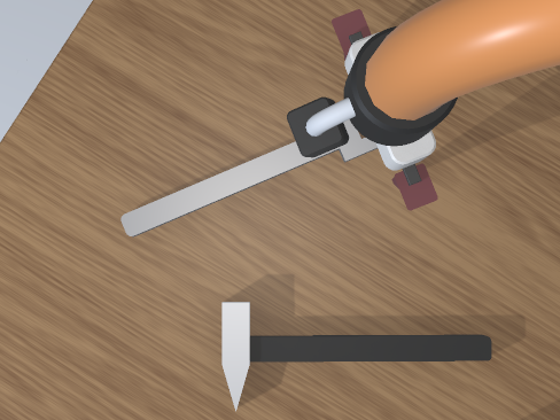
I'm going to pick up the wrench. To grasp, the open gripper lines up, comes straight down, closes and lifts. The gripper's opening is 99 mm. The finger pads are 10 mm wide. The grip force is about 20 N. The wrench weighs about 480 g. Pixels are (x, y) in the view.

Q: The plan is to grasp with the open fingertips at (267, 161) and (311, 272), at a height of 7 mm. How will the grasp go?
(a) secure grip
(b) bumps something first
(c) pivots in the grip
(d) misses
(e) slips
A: b
